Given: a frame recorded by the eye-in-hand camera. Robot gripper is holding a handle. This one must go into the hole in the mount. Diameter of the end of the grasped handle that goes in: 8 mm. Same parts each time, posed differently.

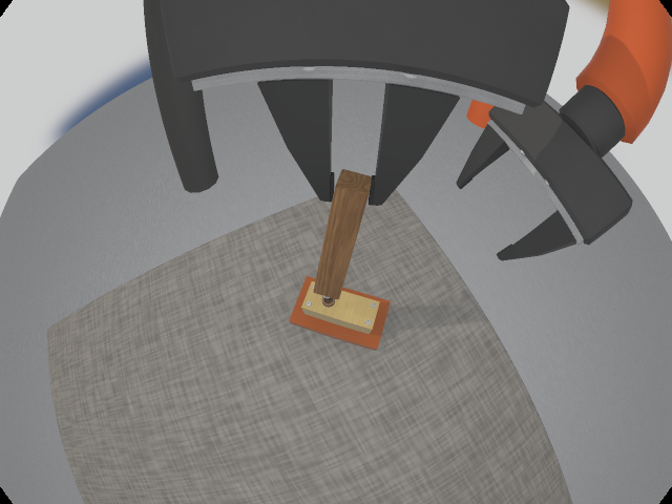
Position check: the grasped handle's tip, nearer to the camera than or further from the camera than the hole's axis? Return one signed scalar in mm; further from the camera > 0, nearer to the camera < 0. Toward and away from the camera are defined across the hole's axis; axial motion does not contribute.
-1.7

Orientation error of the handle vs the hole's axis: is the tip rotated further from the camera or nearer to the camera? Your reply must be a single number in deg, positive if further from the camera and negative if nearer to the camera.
-7

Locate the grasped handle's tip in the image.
[326, 294]

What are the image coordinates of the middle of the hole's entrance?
[328, 299]

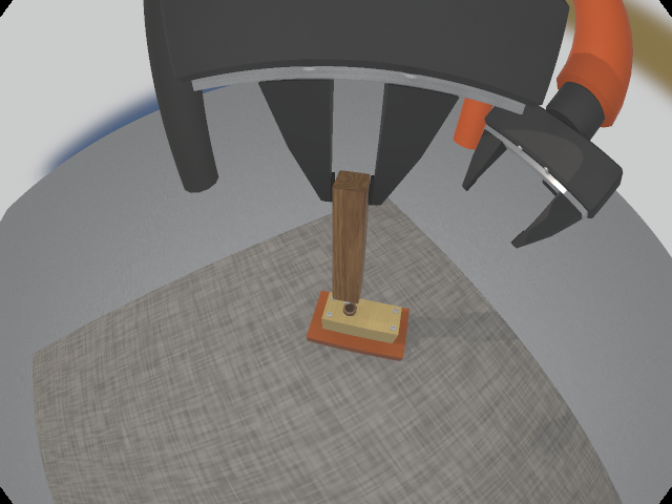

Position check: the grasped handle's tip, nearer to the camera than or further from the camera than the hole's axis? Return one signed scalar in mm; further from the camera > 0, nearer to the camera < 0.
1.7

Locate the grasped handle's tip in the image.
[347, 300]

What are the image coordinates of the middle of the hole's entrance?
[350, 307]

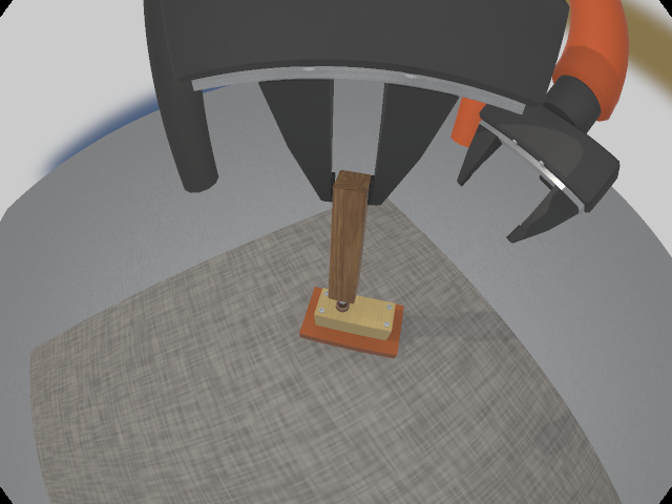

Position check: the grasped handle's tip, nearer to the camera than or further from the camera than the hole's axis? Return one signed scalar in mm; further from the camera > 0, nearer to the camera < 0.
0.0

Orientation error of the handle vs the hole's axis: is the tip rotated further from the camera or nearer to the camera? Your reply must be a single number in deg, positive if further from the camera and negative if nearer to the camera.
0

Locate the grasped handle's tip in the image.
[343, 300]

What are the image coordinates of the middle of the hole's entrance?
[342, 303]

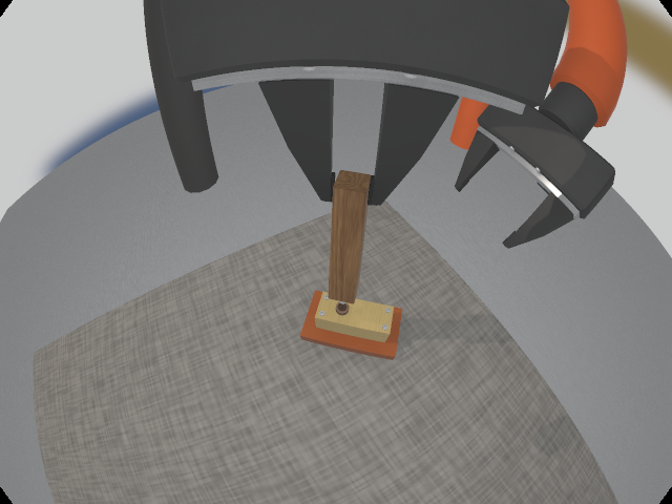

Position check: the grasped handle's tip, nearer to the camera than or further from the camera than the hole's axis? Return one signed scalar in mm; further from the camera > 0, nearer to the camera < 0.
-0.4

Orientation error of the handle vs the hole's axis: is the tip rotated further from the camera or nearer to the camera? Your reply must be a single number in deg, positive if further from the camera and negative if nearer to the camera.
0

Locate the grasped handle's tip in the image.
[343, 300]

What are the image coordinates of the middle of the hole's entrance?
[342, 306]

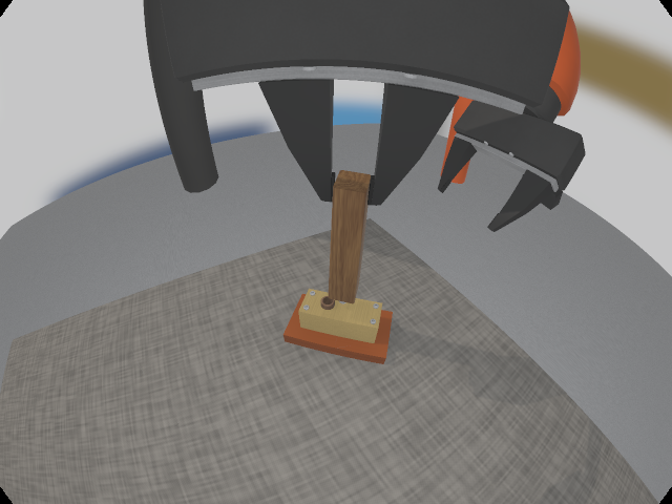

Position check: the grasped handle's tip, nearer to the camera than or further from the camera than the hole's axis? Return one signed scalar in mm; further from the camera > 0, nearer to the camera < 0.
-0.9

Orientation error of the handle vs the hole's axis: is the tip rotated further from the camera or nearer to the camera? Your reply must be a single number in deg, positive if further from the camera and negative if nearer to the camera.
13

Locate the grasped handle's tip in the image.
[343, 300]

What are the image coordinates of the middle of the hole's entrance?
[327, 300]

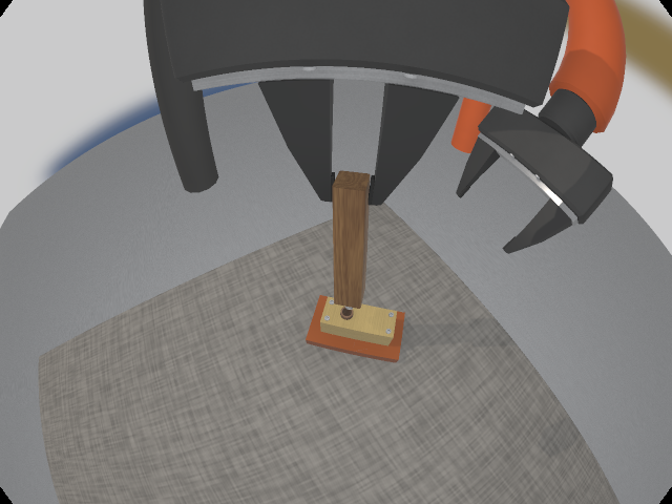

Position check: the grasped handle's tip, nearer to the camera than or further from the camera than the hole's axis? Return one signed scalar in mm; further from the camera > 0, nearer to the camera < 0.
-4.8

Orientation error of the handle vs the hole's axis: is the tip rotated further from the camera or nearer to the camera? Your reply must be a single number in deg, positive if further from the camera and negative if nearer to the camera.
-2

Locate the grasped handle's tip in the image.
[349, 305]

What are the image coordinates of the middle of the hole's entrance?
[347, 311]

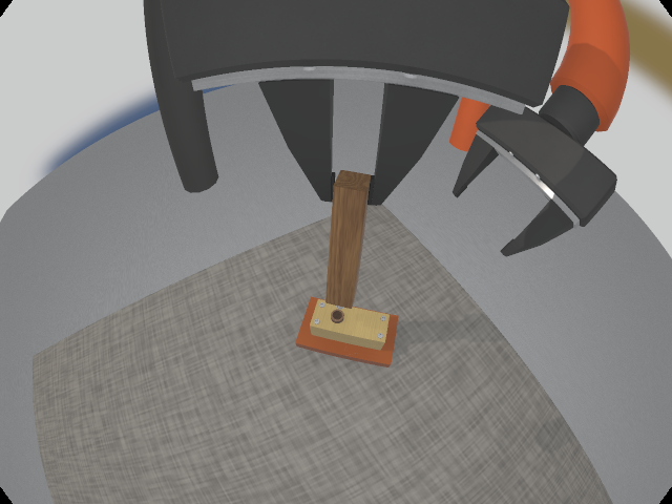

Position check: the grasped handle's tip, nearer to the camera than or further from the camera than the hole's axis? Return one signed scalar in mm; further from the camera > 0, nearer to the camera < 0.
1.7

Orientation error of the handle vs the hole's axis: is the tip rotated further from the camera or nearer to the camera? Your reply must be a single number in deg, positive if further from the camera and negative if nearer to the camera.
-3

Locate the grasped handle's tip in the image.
[340, 305]

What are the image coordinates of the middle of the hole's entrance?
[337, 315]

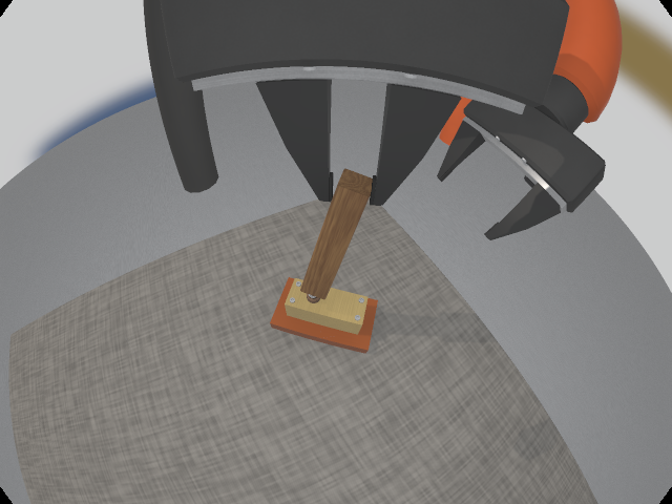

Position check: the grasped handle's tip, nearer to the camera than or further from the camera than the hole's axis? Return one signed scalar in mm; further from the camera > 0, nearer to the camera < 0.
-1.2

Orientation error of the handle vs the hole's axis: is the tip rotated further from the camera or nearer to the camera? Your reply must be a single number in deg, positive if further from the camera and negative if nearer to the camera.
2

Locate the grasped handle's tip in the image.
[312, 294]

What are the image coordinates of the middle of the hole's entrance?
[313, 294]
